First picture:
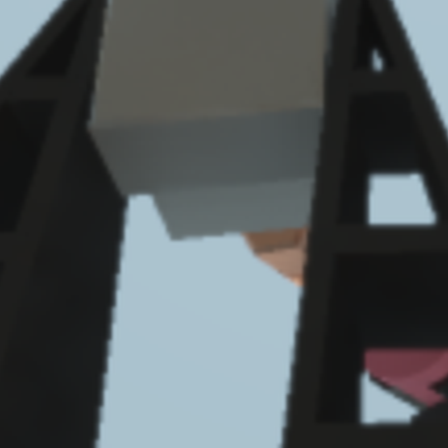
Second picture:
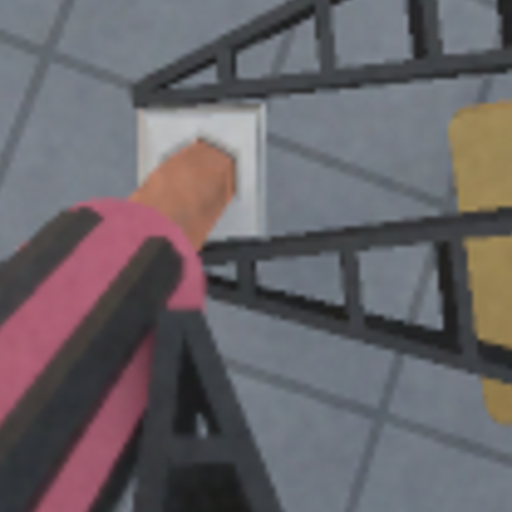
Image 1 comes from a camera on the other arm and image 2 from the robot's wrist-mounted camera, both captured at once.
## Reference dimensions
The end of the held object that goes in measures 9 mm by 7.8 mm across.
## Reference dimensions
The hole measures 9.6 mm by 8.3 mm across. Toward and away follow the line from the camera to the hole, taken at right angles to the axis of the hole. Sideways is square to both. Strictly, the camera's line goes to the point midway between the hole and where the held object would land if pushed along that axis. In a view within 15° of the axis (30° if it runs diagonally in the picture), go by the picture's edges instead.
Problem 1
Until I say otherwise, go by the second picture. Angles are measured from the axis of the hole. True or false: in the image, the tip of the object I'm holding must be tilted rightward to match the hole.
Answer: False

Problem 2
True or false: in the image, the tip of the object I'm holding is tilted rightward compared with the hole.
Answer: True

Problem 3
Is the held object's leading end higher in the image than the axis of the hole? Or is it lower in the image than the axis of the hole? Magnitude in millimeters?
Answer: higher, 0.1 mm

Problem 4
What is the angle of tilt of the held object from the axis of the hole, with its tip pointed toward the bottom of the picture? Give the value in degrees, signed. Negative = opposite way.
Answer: -12

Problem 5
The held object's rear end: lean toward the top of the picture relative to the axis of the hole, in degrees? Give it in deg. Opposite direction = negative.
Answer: -12
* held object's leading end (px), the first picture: (273, 208)
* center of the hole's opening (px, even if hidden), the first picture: (259, 163)
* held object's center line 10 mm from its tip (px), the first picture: (306, 234)
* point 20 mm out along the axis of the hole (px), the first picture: (289, 255)
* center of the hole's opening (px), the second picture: (201, 176)
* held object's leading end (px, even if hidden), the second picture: (200, 176)
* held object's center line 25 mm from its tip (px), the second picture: (159, 230)
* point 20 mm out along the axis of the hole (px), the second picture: (199, 179)
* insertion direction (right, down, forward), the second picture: [-0.10, 0.13, 0.99]
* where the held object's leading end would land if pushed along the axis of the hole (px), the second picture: (201, 175)
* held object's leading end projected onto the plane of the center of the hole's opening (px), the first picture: (258, 163)

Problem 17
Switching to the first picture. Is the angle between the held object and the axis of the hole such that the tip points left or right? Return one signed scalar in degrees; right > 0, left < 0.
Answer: -14

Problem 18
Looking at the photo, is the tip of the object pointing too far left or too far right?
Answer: It's pointing too far left.
